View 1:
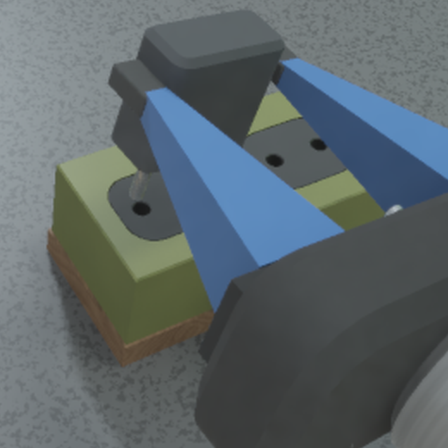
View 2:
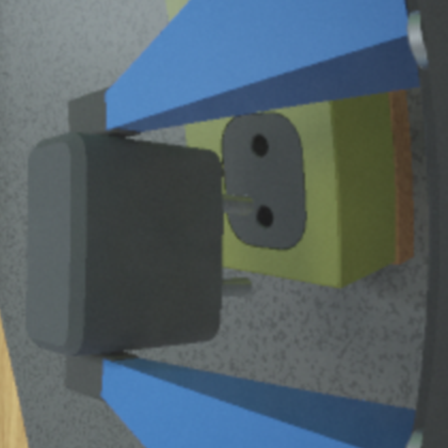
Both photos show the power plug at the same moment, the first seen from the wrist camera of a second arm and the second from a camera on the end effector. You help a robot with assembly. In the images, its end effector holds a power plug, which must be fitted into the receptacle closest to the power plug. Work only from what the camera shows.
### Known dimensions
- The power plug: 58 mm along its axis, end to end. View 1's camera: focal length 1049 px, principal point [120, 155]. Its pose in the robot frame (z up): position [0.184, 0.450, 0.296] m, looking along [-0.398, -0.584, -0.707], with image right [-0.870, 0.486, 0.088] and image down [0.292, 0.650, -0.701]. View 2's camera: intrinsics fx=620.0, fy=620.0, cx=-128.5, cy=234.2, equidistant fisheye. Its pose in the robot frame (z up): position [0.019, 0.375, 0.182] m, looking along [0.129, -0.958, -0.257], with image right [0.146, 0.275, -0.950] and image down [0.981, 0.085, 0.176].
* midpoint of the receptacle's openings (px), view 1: [166, 199]
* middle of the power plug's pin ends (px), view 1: [160, 189]
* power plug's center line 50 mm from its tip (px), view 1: [210, 55]
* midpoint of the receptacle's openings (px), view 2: [262, 181]
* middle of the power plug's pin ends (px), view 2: [247, 245]
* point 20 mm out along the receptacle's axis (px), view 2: [214, 191]
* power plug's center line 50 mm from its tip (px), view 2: [80, 244]
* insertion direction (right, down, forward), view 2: [0.95, -0.18, 0.26]
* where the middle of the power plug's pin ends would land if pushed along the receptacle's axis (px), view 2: [297, 230]
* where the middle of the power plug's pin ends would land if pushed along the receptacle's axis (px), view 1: [152, 235]
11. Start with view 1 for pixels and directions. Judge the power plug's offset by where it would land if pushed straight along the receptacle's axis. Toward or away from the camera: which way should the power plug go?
Away from the camera
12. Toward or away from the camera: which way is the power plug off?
Toward the camera
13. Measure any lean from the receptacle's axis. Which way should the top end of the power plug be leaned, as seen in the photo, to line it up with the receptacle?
Left
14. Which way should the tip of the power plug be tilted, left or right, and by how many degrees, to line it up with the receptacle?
Right, 8 degrees
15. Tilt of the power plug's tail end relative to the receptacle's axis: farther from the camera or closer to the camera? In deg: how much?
farther, 7°
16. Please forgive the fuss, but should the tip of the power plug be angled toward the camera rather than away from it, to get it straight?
No
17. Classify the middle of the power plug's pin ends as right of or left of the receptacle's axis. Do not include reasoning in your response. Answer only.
left
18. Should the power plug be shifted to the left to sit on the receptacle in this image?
No
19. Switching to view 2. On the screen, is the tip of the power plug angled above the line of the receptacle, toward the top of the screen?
No
